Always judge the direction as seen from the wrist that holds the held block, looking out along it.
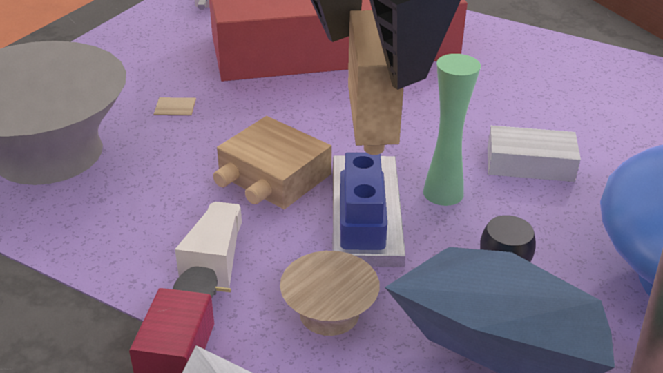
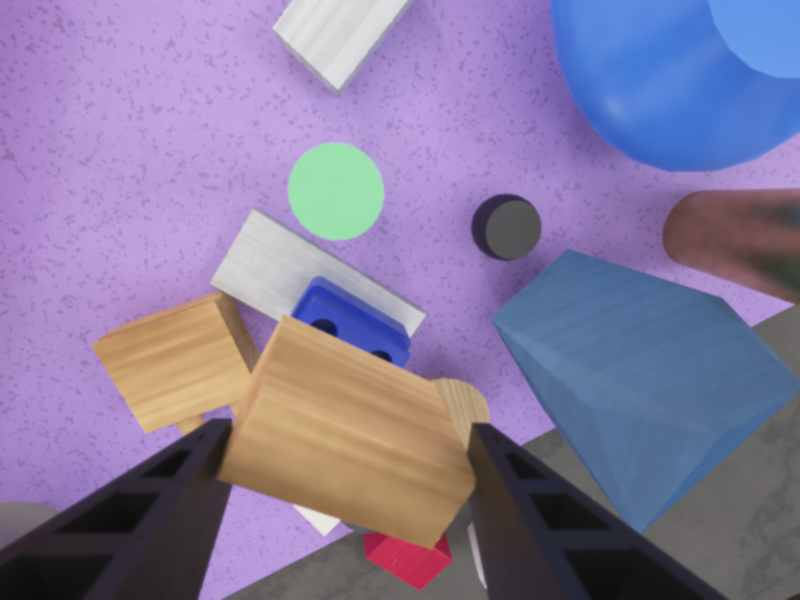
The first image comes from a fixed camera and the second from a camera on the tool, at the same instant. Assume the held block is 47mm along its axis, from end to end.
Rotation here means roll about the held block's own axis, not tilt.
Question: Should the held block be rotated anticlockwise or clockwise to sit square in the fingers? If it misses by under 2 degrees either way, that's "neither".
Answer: Anticlockwise
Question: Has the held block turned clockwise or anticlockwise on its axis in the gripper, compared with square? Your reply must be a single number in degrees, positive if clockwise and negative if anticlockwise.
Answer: 27
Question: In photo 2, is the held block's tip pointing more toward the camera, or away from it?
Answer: Away
